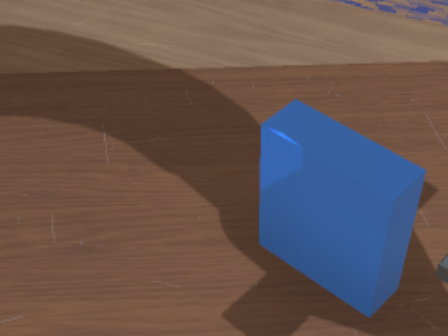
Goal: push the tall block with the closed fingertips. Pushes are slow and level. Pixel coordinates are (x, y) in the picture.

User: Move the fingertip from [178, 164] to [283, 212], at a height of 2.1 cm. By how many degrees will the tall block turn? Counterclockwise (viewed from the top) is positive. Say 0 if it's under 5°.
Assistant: 0
